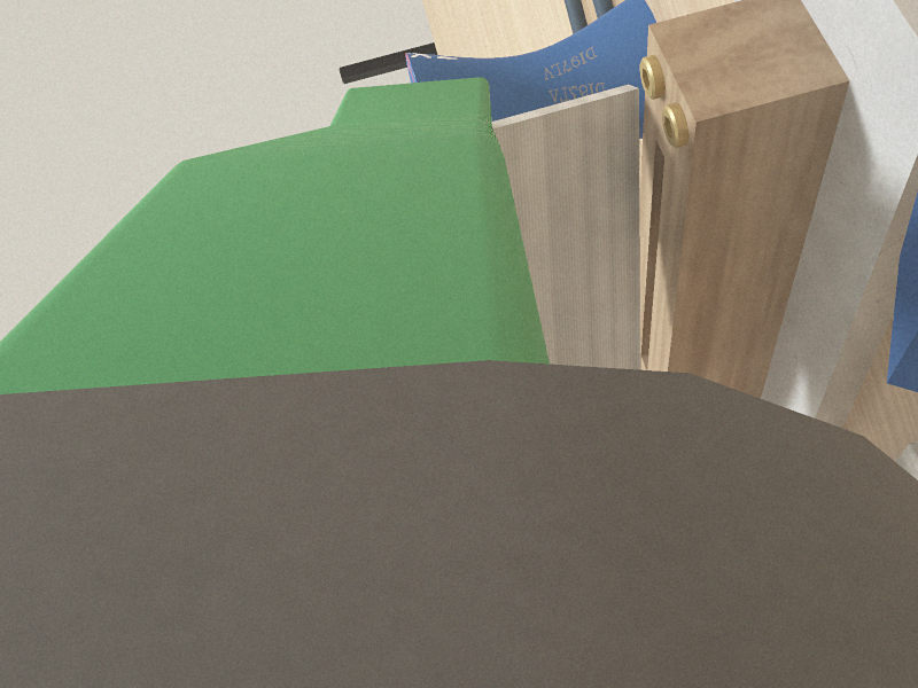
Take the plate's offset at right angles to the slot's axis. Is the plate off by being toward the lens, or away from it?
Toward the lens, 9 mm.
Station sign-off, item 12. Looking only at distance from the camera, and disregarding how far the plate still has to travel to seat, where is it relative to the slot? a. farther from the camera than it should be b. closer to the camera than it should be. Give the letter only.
b
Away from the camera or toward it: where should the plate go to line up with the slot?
Away from it
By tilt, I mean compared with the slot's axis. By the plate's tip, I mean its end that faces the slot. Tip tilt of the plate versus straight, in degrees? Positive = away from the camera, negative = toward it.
+21°
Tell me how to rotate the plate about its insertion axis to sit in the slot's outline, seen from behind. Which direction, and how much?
Clockwise, 27 degrees
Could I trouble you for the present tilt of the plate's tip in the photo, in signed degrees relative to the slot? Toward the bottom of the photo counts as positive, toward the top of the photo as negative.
-4°
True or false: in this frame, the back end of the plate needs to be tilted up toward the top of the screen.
True
